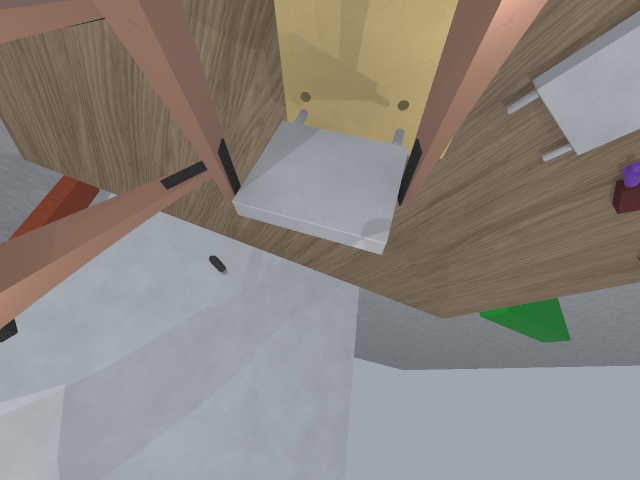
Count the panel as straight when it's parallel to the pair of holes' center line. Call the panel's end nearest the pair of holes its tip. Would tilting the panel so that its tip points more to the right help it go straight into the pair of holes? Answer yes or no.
no
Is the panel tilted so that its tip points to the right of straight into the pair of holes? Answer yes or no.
yes
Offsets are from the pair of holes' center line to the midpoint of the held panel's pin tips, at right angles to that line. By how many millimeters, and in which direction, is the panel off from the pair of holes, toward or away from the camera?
4.7 mm away from the camera
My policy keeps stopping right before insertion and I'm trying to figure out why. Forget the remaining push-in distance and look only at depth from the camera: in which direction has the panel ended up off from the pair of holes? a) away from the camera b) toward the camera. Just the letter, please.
a
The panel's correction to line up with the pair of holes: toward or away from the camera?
Toward
